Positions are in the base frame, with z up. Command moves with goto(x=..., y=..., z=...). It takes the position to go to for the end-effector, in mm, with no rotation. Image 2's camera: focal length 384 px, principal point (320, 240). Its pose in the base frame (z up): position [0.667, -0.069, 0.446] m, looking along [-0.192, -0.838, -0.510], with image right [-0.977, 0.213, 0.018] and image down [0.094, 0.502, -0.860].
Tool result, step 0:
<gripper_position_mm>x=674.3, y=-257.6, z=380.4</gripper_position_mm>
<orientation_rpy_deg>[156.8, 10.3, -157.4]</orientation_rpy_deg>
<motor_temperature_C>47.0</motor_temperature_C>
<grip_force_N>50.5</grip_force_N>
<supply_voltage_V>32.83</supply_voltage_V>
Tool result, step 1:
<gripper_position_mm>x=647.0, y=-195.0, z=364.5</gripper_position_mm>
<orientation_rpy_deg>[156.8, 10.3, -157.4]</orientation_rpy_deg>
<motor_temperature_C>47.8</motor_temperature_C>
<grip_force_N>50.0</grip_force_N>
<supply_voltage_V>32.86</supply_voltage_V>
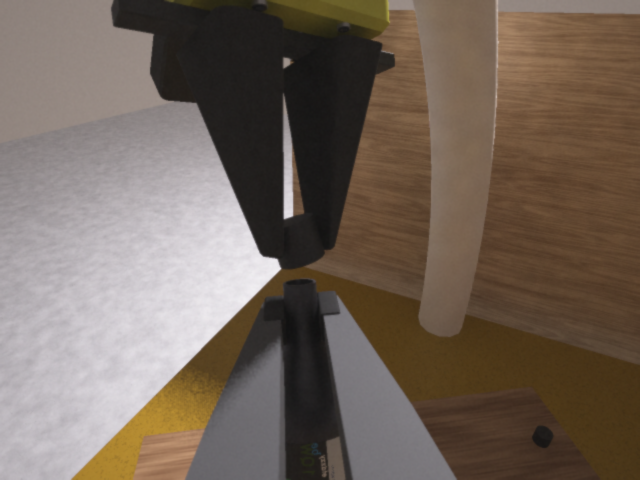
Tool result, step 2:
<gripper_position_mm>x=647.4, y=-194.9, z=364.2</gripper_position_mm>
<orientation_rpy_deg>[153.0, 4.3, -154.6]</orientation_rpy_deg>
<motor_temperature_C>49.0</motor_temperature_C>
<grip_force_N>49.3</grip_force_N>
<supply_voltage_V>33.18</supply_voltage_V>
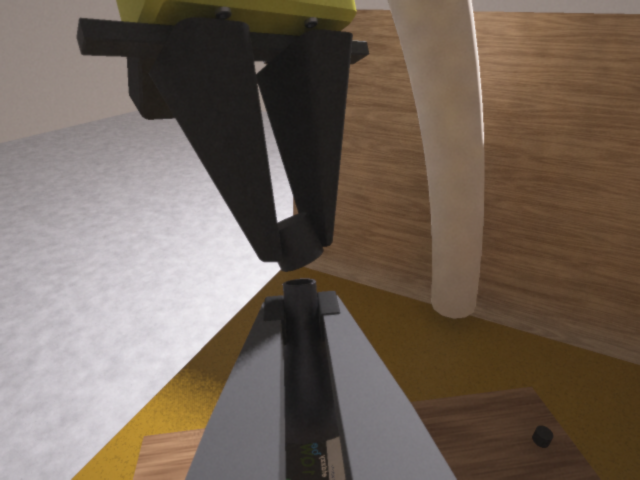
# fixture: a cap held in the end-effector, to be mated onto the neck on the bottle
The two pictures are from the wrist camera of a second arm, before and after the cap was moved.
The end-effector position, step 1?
x=647.0, y=-195.0, z=364.5
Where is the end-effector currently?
x=647.4, y=-194.9, z=364.2
